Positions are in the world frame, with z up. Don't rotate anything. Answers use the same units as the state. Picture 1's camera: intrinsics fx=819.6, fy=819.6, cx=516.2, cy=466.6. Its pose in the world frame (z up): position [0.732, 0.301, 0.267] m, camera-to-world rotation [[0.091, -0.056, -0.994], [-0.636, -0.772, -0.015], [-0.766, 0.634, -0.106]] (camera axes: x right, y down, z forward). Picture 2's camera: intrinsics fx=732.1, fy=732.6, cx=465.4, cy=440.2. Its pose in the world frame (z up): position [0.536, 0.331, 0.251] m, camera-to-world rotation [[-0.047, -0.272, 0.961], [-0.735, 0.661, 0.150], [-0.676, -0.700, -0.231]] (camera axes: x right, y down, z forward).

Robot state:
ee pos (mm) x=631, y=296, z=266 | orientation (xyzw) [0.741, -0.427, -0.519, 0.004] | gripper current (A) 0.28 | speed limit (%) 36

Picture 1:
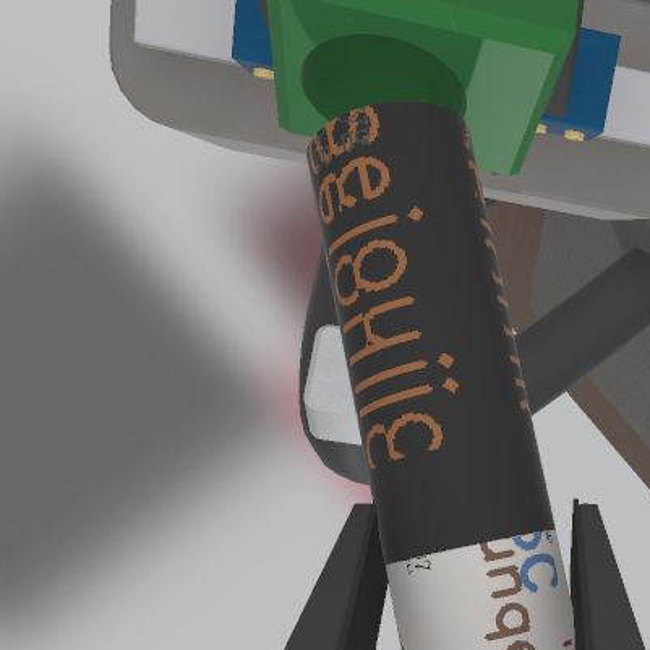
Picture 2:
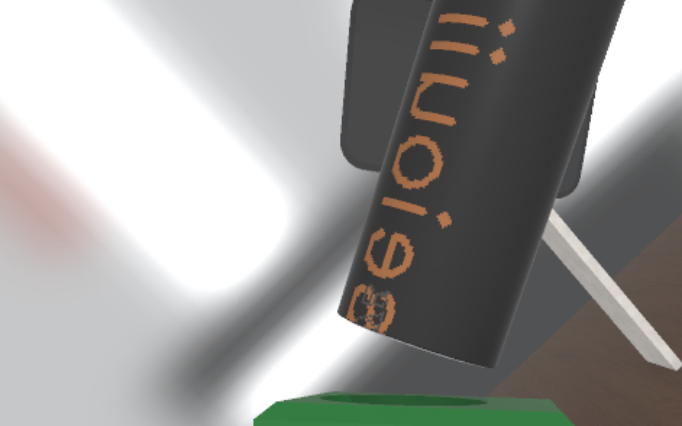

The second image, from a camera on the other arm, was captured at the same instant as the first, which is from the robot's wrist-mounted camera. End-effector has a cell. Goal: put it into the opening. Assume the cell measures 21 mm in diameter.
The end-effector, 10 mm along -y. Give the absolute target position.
x=631, y=286, z=266

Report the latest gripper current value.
0.28 A
